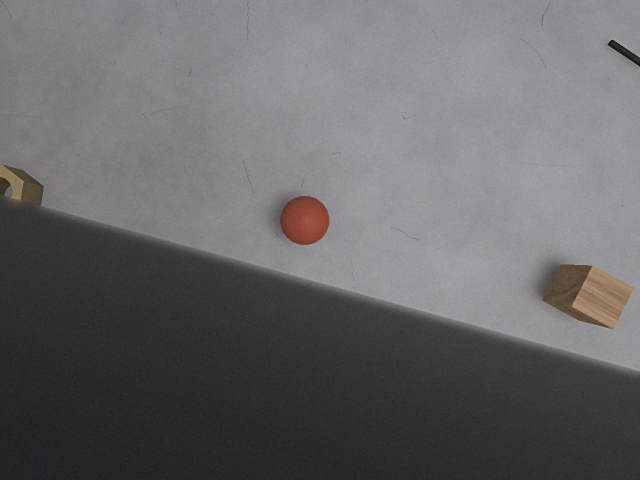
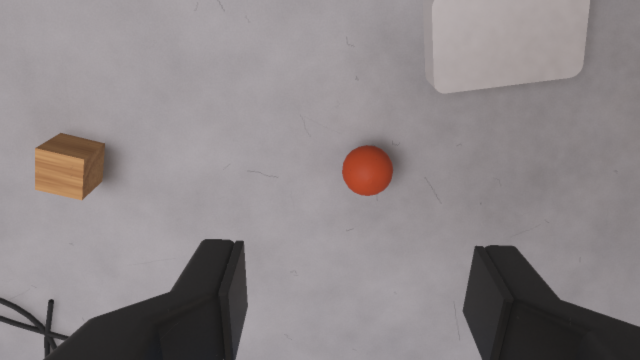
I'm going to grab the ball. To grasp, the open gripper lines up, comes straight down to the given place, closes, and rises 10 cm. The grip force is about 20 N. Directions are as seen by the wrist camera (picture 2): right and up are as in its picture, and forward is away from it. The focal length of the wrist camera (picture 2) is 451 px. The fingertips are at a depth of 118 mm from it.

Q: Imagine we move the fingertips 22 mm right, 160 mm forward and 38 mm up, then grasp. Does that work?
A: Yes.

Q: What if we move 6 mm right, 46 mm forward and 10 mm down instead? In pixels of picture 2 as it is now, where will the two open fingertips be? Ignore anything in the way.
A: [283, 275] and [442, 278]

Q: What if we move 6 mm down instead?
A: [246, 296] and [467, 301]

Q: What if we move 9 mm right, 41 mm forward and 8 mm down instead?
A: [290, 273] and [455, 277]

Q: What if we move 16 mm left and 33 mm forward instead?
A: [213, 253] and [386, 257]

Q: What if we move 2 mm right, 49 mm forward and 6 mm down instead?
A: [272, 263] and [429, 267]

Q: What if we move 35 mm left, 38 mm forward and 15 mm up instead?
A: [161, 209] and [329, 213]
